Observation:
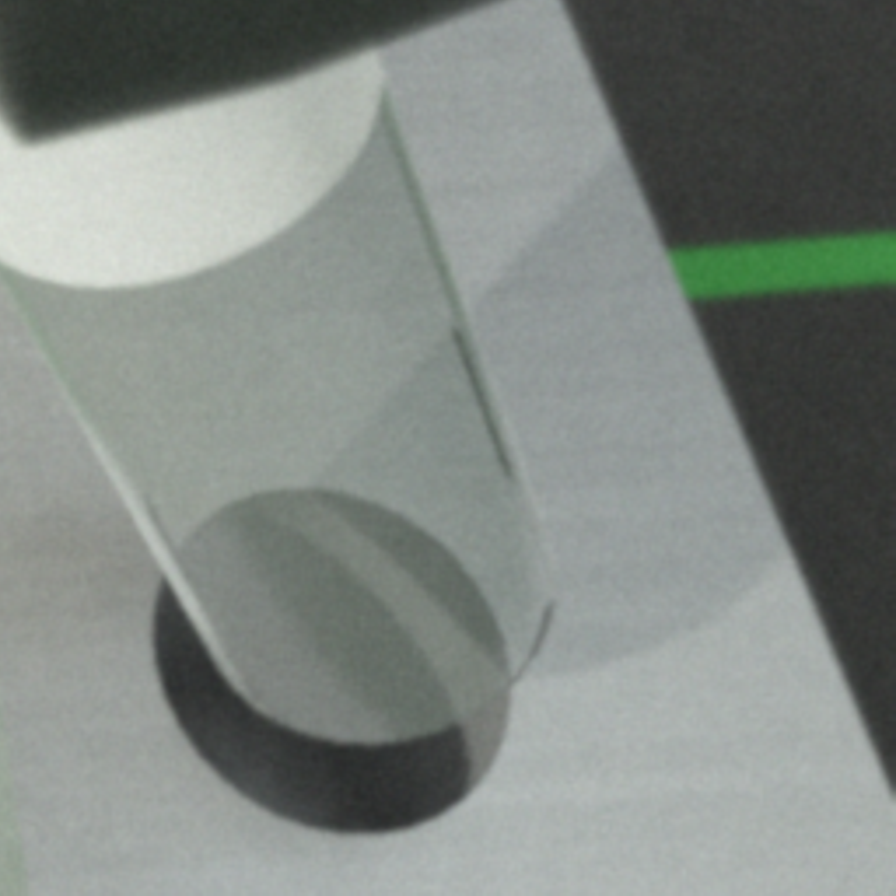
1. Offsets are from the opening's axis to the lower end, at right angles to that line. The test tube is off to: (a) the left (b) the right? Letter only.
b
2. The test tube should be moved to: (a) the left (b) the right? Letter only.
a
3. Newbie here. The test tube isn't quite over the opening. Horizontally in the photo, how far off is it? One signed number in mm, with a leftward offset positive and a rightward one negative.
-1.0 mm
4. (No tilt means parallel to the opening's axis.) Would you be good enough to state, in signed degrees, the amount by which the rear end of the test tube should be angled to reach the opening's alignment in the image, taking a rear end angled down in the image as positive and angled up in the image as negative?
+14°
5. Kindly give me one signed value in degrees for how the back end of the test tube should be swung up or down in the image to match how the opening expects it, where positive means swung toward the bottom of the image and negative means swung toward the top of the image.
+14°
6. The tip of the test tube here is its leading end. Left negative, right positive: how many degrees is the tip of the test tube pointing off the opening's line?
24°
